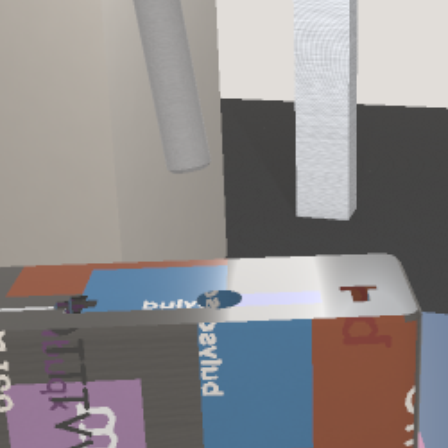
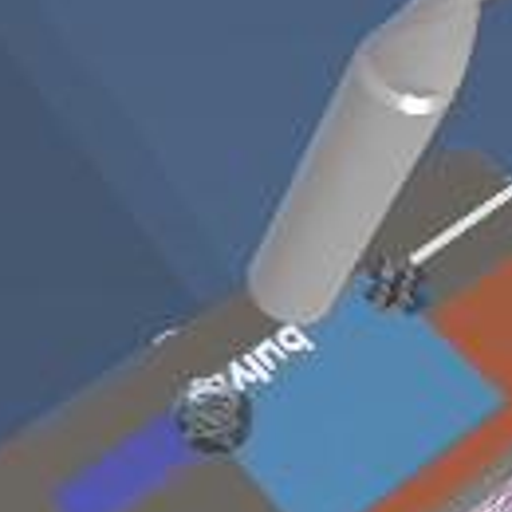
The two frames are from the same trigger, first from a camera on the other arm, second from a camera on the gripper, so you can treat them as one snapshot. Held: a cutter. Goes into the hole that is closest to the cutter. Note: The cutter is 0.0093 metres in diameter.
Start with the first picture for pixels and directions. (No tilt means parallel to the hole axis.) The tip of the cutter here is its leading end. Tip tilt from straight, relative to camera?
7° toward the camera.
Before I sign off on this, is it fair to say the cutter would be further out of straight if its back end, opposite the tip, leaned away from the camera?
Yes
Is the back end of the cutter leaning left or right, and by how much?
Left, 8°
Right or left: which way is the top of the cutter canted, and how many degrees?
Left, 8 degrees
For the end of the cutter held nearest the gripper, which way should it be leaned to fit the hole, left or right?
right
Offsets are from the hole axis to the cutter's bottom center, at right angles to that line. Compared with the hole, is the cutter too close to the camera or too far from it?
Too far
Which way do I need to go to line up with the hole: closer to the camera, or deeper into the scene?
Closer to the camera.
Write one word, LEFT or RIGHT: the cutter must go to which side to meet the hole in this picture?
RIGHT
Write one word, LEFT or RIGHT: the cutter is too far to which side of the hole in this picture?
LEFT
